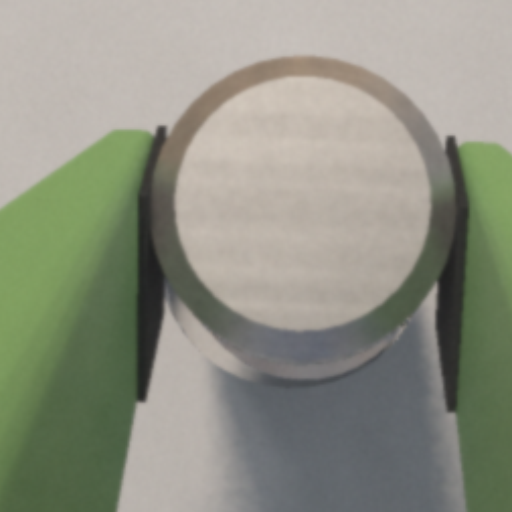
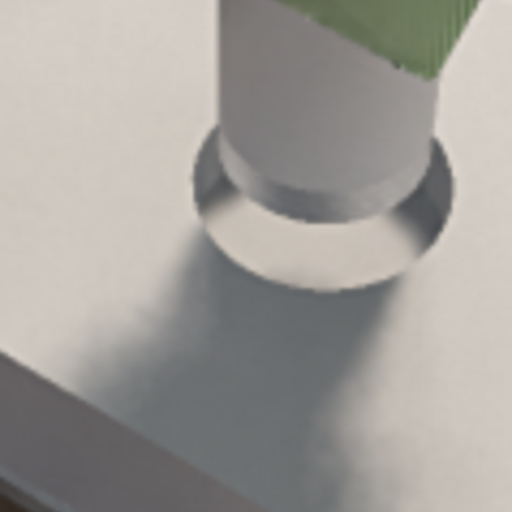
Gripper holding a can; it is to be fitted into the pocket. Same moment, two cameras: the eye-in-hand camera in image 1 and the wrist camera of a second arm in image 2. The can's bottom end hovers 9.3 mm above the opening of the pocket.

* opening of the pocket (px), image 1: (293, 250)
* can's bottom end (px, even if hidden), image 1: (304, 265)
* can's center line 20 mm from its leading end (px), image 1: (304, 244)
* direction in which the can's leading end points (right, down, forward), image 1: [-0.02, 0.20, 0.98]
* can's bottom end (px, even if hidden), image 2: (324, 150)
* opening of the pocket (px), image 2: (323, 183)
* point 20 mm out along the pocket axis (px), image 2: (330, 63)
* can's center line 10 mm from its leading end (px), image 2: (327, 89)
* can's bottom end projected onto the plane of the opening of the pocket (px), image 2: (320, 203)
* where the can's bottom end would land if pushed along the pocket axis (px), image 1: (304, 274)

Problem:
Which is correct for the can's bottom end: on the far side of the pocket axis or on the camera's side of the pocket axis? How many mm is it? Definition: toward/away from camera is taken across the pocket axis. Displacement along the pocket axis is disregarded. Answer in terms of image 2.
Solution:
2.8 mm to the camera's side

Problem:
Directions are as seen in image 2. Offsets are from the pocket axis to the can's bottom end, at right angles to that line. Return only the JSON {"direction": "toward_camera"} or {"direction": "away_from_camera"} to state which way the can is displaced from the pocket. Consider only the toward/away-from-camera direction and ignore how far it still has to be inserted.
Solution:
{"direction": "toward_camera"}

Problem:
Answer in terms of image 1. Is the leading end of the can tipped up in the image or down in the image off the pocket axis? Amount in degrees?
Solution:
0°
